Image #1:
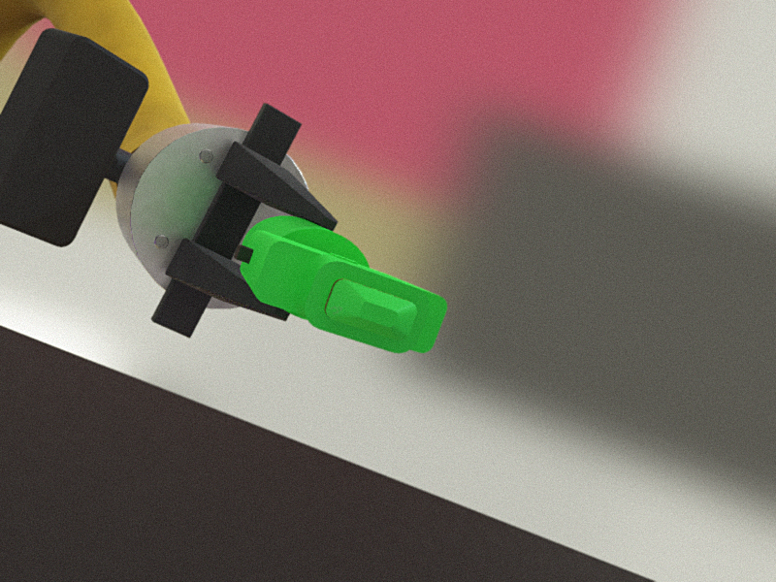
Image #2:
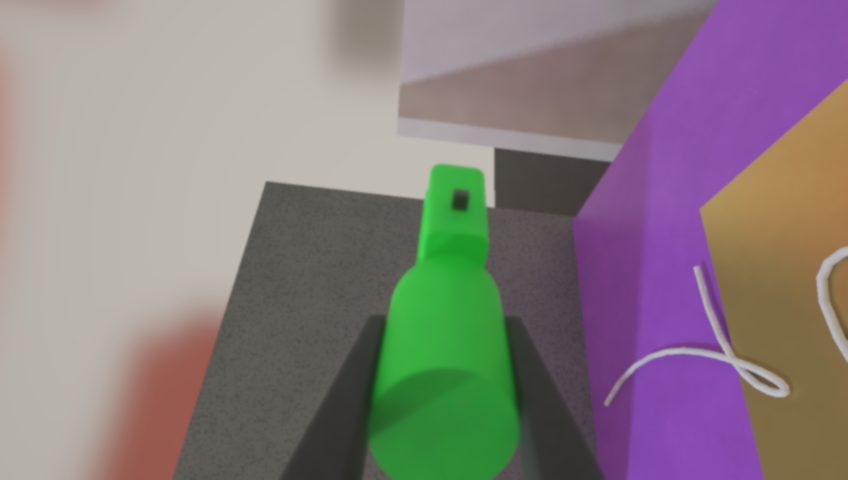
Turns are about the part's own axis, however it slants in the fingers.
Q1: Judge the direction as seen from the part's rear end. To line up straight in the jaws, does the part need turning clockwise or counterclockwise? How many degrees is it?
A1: Counterclockwise, 8°

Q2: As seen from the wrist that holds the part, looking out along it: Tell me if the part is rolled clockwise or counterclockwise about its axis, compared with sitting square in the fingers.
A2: Clockwise

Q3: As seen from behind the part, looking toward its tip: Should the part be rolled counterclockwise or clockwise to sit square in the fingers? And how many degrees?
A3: Counterclockwise, 8°

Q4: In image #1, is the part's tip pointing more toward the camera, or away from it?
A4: Toward

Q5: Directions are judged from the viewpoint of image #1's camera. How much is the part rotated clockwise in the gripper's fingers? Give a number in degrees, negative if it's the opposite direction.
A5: -8
